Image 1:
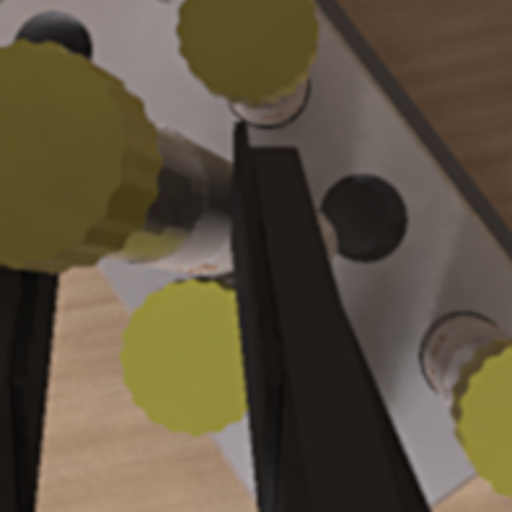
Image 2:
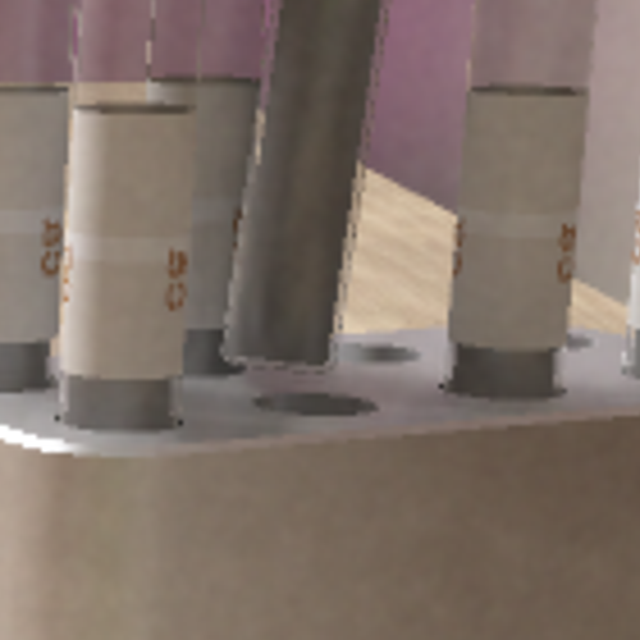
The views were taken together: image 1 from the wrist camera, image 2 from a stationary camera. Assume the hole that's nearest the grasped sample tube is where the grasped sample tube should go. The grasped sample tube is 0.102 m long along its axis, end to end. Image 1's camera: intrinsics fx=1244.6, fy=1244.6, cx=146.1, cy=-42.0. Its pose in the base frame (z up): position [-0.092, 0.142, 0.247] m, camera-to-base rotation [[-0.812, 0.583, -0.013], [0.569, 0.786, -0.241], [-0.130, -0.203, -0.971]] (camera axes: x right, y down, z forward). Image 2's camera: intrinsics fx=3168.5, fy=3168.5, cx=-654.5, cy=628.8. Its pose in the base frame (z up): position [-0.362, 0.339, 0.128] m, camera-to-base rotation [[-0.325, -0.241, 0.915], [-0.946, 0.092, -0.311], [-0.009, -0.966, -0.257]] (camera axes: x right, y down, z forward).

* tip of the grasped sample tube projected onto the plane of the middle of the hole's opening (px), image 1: (296, 245)
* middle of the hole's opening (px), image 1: (363, 217)

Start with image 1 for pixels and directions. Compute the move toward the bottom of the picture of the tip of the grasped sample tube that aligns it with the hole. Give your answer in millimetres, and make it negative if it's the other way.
-4

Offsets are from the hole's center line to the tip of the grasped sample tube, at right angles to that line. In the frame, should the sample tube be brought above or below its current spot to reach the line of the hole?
Above
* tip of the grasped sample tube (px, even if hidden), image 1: (296, 245)
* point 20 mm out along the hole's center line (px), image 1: (369, 217)
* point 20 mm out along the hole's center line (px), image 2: (328, 204)
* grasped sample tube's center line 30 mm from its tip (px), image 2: (320, 75)
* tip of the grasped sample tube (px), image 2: (277, 368)
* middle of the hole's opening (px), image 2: (314, 404)

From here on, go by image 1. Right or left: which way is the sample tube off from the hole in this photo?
It's off to the left.
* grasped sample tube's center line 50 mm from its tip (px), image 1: (211, 216)

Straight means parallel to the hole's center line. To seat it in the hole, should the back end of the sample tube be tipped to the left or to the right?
right

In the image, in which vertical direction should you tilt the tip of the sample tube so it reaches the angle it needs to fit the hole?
Up
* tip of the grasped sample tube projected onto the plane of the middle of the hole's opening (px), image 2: (276, 386)
